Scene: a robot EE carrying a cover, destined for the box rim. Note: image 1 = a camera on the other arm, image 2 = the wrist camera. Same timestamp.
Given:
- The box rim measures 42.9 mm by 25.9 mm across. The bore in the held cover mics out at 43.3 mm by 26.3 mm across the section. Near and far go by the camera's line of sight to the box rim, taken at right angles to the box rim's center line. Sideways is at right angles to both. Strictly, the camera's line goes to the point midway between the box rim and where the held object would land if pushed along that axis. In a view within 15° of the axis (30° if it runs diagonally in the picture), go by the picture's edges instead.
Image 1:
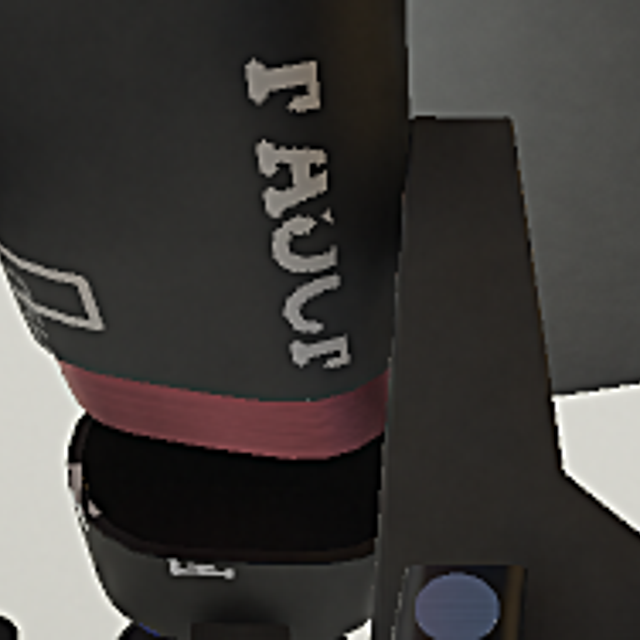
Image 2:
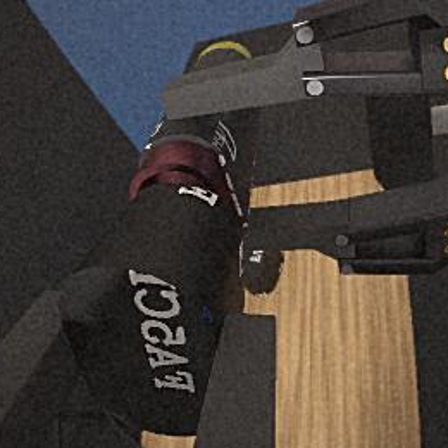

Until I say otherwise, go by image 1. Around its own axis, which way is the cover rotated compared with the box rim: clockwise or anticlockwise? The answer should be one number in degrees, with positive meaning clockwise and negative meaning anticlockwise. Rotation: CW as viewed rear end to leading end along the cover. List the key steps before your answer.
Across its leading end, its midline runs from [67, 451] to [418, 466]
Matched to the box rim, that would run from [76, 420] to [420, 499]
So it's rolled about 14° clockwise
Answer: 14

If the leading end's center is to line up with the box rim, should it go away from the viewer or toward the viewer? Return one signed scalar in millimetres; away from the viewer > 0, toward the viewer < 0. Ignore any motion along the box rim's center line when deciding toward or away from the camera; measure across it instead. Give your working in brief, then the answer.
Image 1: leading end at [243, 467], box rim at [232, 365]
Image 2: leading end at [185, 267], box rim at [184, 226]
Let g be the gap along the axis, d the offset away from image 1's camera, and s the offset to the right in image 1
s ≈ -2.4 mm
In image 1 it looks 14.6 mm out along the axis: 0.65 g - 0.76 d - 0.01 s = 14.6
In image 2 it looks 2.9 mm across the axis (right is positive): -0.99 d + 0.14 s = 2.9
Solving: g = 18.6 mm, d = -3.3 mm
Answer: 3.3

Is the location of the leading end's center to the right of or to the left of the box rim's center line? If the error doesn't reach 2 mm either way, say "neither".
Left

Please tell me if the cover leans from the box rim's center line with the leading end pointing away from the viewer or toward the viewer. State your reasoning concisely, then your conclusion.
Leading end at [243, 467]
30 mm back along its center line: [242, 552]
If it were straight, that would be at [276, 559]
The difference has a component of 13.0 px away from the viewer
At about 5.17 px/mm, that's 13.0 / 5.17 = 2.5 mm
Its rear end leans asin(2.5 / 30) = 5° that way, so its leading end points toward the viewer
Answer: Toward
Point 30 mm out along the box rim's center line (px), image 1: [267, 486]
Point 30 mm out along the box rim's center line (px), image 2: [162, 305]
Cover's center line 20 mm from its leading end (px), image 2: [162, 319]
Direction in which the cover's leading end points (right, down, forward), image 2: [0.03, -0.36, 0.93]
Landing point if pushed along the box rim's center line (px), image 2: [196, 222]
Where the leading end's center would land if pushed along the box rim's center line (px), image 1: [218, 388]

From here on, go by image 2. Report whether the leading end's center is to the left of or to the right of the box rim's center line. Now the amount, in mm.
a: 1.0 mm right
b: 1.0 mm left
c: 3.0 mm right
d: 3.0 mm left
c
